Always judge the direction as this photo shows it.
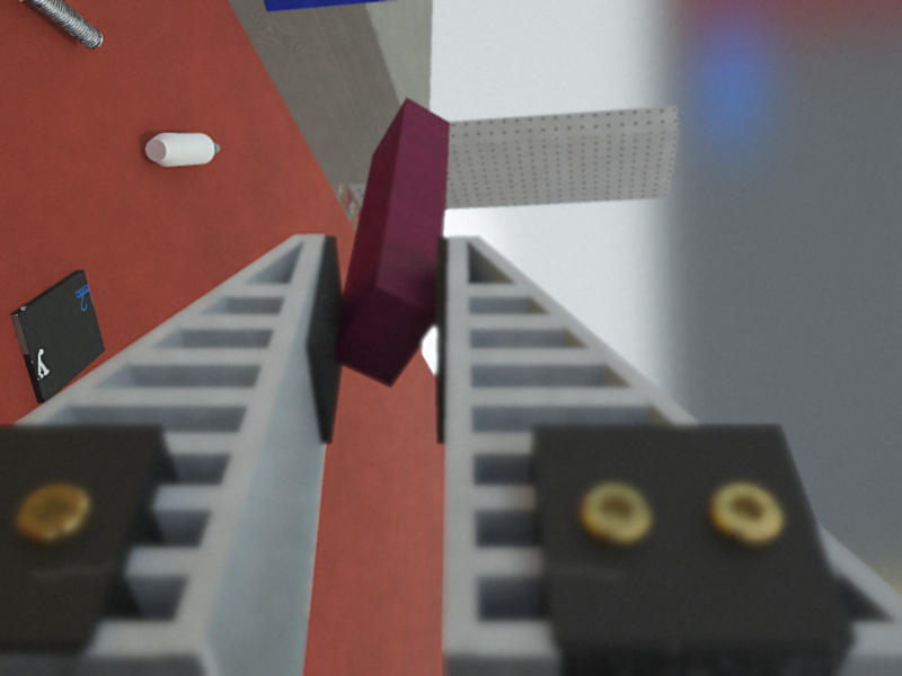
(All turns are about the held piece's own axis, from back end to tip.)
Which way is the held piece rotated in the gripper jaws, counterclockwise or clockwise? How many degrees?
clockwise, 31°
